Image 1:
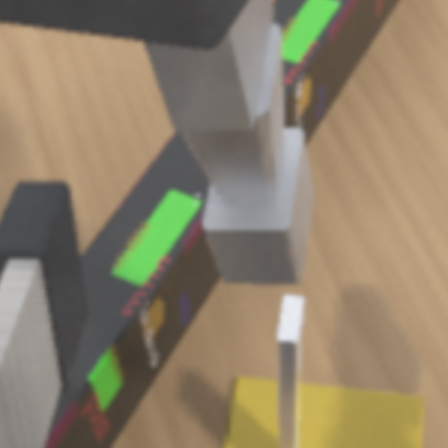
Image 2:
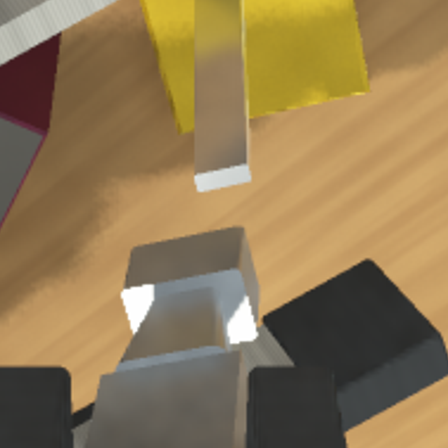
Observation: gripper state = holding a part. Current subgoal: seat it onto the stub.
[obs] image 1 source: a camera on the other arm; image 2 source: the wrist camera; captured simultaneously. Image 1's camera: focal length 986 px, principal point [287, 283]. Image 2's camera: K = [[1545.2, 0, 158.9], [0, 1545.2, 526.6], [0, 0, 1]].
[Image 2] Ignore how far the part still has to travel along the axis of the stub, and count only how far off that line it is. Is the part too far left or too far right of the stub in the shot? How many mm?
Left, 3 mm
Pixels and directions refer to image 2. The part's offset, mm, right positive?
-3 mm
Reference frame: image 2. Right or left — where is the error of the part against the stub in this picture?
Left
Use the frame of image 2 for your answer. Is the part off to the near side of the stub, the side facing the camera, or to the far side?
near
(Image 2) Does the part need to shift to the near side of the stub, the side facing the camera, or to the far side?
far
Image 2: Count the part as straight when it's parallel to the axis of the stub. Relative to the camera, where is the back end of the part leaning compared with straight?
Toward the camera
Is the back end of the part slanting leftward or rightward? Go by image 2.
It slants leftward.
